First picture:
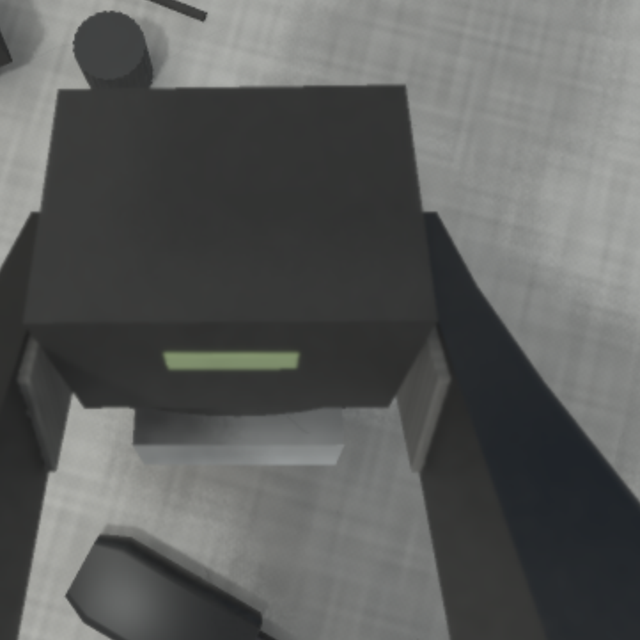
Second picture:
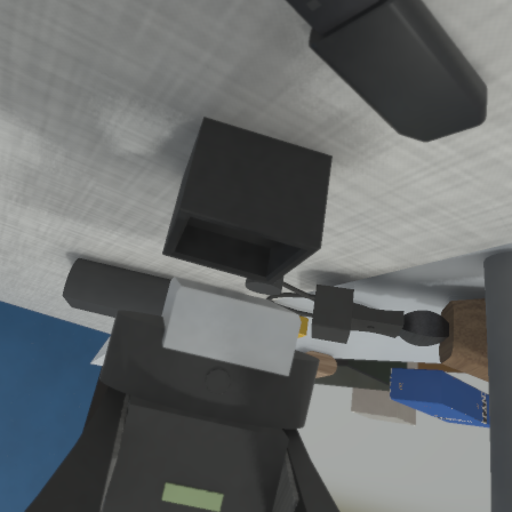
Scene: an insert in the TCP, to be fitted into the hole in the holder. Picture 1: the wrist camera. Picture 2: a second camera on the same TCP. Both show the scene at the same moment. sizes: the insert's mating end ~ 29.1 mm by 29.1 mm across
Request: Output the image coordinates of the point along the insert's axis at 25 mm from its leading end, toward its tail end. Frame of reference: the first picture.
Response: (236, 314)

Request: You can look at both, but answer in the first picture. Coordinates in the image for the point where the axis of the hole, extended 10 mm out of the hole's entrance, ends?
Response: (241, 335)

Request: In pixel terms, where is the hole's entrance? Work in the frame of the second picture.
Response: (232, 252)

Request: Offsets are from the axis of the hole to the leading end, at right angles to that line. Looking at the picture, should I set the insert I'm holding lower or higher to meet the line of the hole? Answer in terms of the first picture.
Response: higher

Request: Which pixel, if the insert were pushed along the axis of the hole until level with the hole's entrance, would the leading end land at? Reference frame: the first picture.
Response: (239, 375)

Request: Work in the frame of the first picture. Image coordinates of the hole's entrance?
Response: (241, 337)

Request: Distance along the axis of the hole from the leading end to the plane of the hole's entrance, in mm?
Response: 13.6 mm

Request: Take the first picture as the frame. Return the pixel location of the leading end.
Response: (239, 376)

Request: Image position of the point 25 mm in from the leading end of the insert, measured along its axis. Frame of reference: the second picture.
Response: (206, 390)

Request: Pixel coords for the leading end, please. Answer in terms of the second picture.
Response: (230, 293)

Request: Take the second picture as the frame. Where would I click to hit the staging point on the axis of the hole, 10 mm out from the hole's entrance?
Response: (225, 286)

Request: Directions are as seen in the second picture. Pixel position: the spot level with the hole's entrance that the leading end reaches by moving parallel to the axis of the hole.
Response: (239, 245)

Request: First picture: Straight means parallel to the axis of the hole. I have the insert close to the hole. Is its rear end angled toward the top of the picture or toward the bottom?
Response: Top

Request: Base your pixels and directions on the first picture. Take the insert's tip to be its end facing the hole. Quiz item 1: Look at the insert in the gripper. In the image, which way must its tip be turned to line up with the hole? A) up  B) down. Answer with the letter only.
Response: A

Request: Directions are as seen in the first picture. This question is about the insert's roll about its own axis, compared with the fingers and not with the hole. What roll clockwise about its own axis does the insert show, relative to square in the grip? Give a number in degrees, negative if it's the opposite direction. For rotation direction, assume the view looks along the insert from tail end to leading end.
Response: 0

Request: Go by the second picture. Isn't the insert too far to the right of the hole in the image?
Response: Yes

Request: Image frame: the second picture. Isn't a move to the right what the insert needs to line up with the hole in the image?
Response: No
